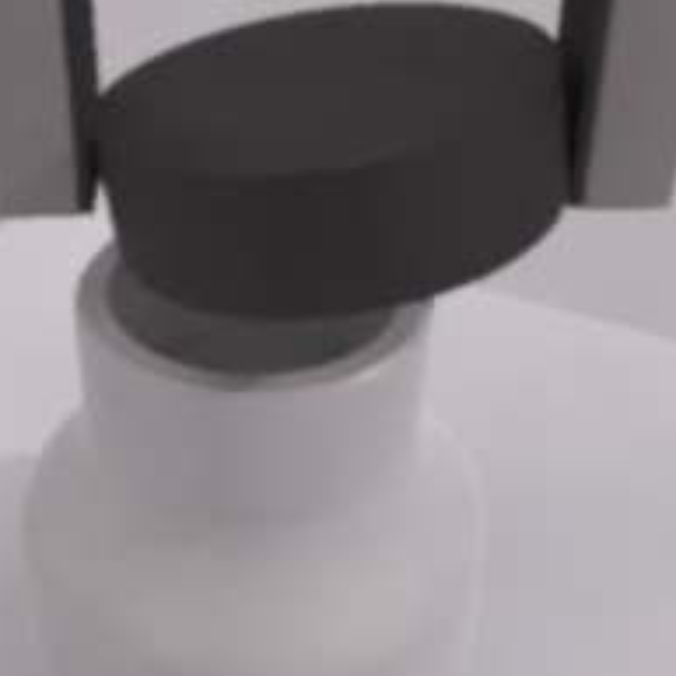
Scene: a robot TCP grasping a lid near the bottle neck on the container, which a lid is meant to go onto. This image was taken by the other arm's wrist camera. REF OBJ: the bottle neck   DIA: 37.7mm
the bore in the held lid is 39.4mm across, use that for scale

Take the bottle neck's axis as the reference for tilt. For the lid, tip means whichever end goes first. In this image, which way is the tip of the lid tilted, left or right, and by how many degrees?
Right, 9 degrees
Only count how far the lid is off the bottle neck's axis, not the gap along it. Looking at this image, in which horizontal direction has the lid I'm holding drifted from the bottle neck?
To the right.
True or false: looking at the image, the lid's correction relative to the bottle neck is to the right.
False
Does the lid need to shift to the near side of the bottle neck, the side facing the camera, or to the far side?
far
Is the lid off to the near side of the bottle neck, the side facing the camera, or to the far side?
near
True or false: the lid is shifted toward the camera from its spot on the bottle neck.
True
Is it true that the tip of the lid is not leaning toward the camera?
No
